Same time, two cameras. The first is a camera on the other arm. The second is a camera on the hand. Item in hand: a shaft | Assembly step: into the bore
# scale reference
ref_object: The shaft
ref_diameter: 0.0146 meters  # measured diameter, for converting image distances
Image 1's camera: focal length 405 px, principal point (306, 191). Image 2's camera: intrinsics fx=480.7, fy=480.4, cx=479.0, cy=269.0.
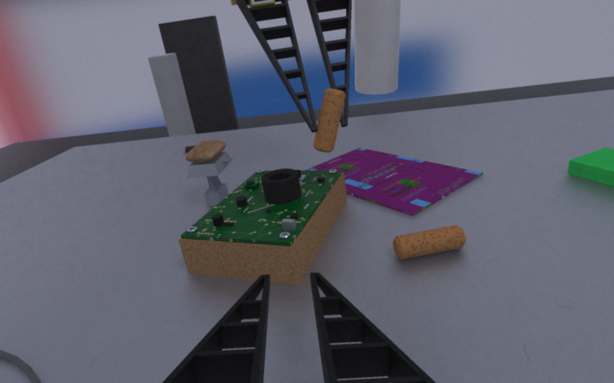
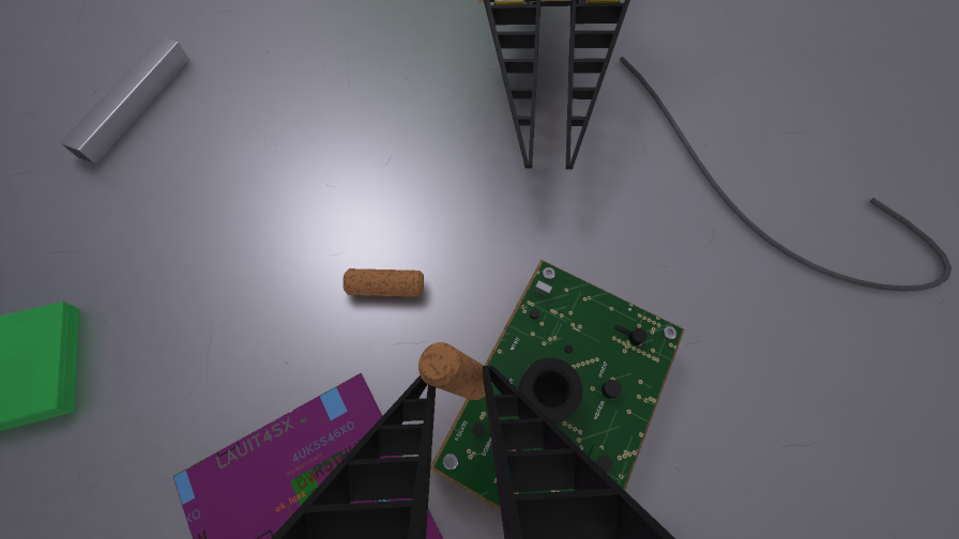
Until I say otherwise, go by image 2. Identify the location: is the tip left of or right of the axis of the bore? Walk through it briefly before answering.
Tip at (476, 382), bore at (552, 388)
Gap along the axis ≈ 12.6 mm
Pushed straight in, it lands at (475, 387)
Its miss has a component of 76.5 px left
Scale that way ≈ 2.33 px/mm
Offset = 76.5 / 2.33 = 32.8 mm
Final answer: left
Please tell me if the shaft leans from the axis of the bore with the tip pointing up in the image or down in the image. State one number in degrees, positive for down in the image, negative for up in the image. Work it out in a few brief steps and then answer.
Tip at (476, 382)
30 mm back along its center line: (449, 369)
If it were straight, that would be at (478, 365)
The difference has a component of 2.8 px down in the image
At about 2.88 px/mm, that's 2.8 / 2.88 = 1.0 mm
Its tail end leans asin(1.0 / 30) = 2° that way, so its tip points up in the image
Final answer: -2
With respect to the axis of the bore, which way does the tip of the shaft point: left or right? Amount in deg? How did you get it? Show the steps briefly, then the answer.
Tip at (476, 382)
30 mm back along its center line: (449, 369)
If it were straight, that would be at (478, 365)
The difference has a component of 28.6 px left
At about 2.89 px/mm, that's 28.6 / 2.89 = 9.9 mm
Its tail end leans asin(9.9 / 30) = 19° that way, so its tip points right
Final answer: 19 deg right
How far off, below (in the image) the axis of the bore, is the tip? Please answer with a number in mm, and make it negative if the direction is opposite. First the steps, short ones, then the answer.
Tip at (476, 382), bore at (552, 388)
Gap along the axis ≈ 12.6 mm
Pushed straight in, it lands at (475, 387)
Its miss has a component of 0.0 px down in the image
Scale that way ≈ 2.37 px/mm
Offset = 0.0 / 2.37 = 0.0 mm
Final answer: 0.0
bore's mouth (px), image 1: (279, 175)
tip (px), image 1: (322, 150)
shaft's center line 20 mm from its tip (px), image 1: (328, 122)
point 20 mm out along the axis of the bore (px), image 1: (275, 148)
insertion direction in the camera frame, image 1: [0.13, 0.91, 0.39]
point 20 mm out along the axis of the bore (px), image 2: (560, 379)
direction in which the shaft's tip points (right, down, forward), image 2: [0.30, 0.36, 0.89]
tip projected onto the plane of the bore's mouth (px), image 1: (324, 167)
